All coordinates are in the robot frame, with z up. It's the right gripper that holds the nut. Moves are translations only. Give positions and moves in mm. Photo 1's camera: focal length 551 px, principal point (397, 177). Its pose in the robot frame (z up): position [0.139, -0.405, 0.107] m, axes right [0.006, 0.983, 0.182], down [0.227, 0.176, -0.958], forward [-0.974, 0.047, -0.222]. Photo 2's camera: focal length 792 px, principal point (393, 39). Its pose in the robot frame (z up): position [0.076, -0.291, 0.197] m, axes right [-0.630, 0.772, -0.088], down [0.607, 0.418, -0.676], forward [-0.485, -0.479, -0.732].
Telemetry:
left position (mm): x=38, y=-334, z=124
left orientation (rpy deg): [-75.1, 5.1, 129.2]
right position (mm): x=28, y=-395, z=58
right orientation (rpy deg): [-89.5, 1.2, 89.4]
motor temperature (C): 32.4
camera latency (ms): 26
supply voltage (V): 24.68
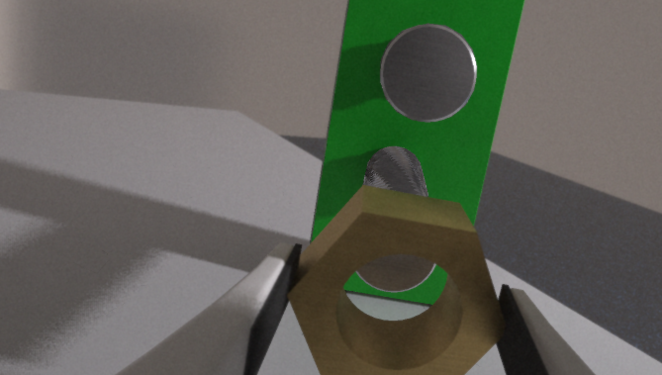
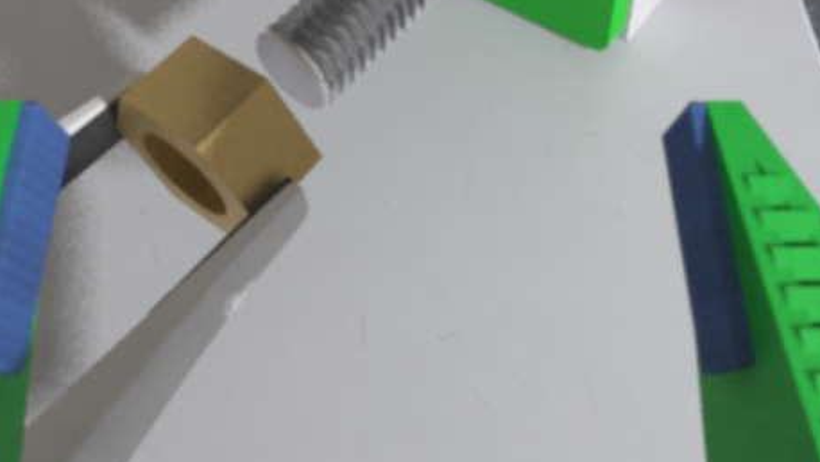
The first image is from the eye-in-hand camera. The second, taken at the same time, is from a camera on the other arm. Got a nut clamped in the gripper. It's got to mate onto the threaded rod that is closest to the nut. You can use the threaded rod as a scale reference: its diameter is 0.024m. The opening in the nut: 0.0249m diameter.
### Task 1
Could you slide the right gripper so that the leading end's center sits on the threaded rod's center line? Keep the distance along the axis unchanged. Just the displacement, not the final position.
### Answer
x=0, y=0, z=0
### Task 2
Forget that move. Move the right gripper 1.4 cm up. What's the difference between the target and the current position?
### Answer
x=0, y=0, z=14
